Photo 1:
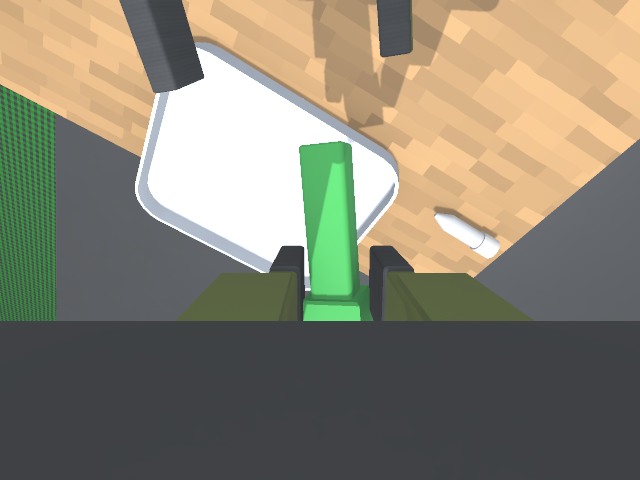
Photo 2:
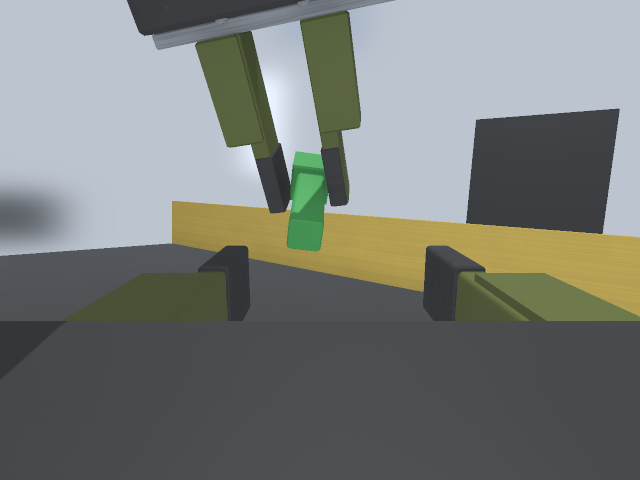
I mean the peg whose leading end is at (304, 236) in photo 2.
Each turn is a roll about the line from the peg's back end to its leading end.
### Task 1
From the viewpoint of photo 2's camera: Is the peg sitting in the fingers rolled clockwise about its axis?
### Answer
yes
